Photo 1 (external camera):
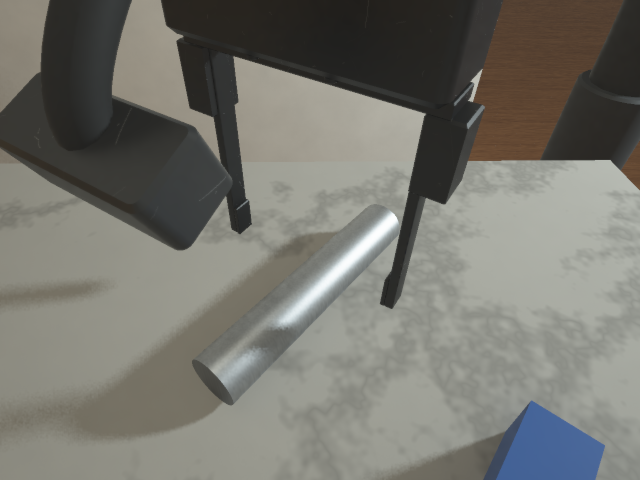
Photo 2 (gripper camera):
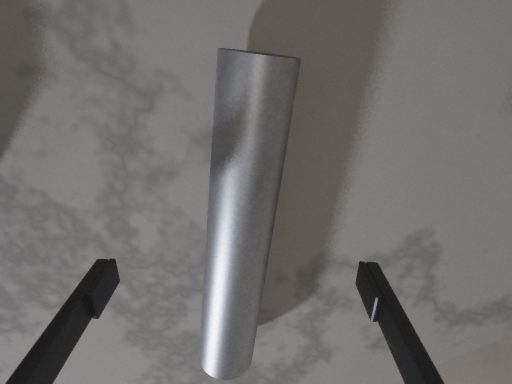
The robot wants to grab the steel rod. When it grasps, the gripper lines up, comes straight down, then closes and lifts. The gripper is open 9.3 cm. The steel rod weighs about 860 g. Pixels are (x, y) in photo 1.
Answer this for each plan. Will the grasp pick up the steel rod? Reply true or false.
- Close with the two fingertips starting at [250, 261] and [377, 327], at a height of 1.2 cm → true
